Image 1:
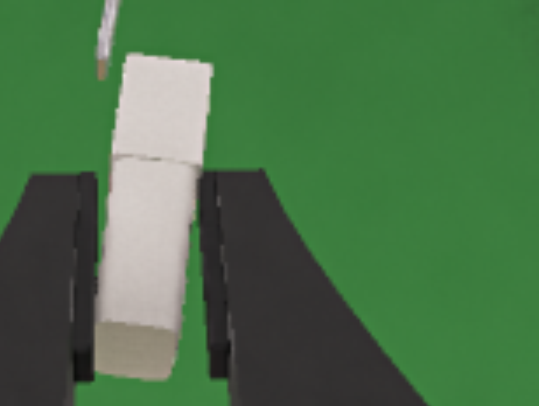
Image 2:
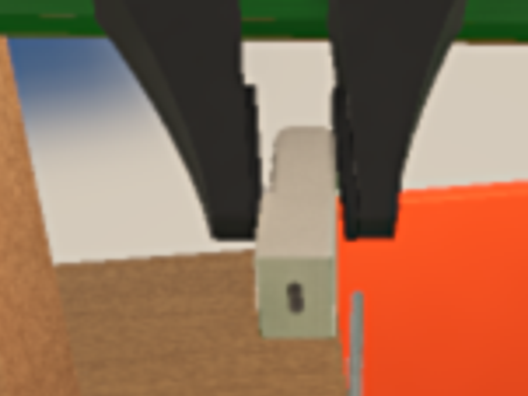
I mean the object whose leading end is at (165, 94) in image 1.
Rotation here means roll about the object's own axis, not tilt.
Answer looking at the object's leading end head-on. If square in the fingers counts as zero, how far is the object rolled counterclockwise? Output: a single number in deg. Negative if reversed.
5
